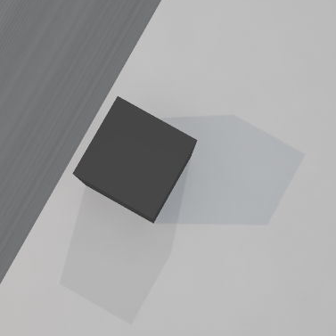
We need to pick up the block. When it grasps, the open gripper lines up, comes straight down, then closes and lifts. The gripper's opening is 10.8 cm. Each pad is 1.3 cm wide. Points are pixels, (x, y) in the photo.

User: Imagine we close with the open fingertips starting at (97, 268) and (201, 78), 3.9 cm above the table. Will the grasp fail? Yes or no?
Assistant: No
